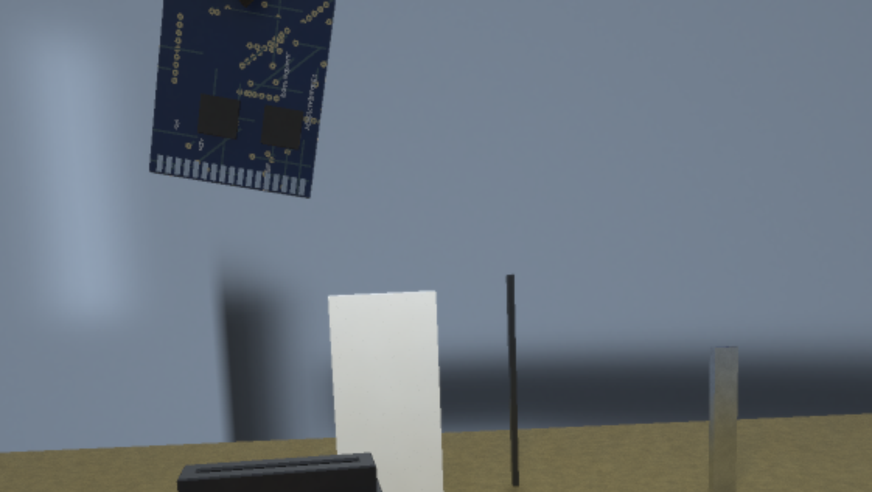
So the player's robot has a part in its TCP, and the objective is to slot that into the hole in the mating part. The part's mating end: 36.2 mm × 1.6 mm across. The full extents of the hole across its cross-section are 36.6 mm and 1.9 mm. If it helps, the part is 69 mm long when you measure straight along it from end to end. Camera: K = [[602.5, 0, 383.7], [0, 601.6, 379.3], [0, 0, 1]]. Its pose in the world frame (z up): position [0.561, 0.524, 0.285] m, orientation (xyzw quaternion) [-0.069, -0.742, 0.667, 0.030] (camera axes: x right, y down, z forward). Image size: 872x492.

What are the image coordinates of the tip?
(230, 185)
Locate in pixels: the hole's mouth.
(279, 465)
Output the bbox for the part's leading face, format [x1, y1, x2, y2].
[148, 171, 310, 199]
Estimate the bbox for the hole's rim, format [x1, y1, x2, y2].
[197, 458, 357, 472]
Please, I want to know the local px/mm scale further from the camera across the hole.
1.5
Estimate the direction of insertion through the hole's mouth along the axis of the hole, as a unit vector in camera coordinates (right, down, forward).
[0.02, 0.98, 0.21]
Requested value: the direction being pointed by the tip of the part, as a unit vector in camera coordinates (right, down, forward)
[-0.15, 0.97, 0.17]
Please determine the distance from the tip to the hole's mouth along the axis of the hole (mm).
63.5
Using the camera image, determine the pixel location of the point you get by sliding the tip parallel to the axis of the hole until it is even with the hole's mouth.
(249, 450)
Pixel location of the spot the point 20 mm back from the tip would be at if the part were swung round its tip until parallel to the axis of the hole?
(223, 91)
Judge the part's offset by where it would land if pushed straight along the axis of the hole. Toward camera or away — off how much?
12.4 mm away from the camera.
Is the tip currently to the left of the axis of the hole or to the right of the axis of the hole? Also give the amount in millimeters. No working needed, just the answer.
6.7 mm left
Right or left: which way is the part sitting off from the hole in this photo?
left
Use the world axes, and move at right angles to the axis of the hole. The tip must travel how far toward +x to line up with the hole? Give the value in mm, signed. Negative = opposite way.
-7.5
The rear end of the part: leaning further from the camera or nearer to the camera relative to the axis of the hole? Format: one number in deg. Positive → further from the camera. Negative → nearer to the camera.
0.3
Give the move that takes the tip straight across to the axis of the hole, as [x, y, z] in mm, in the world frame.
[-7.5, 11.9, -1.3]
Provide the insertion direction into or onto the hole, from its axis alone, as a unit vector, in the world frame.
[0.01, -0.11, -0.99]
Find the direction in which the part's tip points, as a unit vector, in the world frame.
[0.19, -0.09, -0.98]
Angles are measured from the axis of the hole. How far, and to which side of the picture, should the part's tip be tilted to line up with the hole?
10.4° to the right
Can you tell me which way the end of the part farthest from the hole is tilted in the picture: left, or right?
Right
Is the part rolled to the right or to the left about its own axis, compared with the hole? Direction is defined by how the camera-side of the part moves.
left
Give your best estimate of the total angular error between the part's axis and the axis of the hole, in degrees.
10.4
